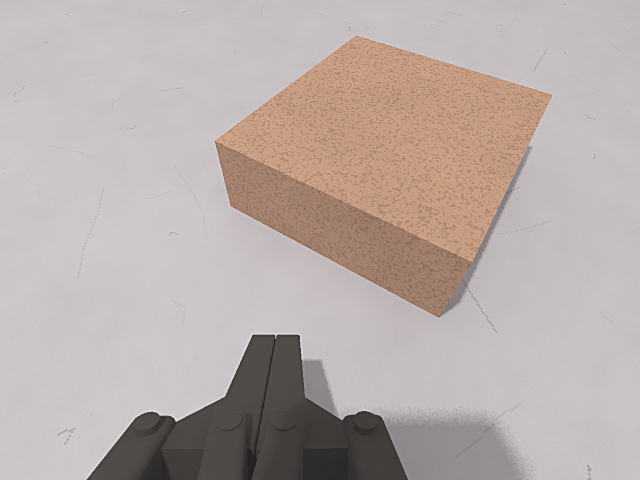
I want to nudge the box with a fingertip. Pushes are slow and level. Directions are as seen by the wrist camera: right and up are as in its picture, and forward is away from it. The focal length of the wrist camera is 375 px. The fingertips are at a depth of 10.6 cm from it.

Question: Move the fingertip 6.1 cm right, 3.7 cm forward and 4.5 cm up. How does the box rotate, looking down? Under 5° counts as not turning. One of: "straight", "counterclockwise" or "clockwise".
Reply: counterclockwise
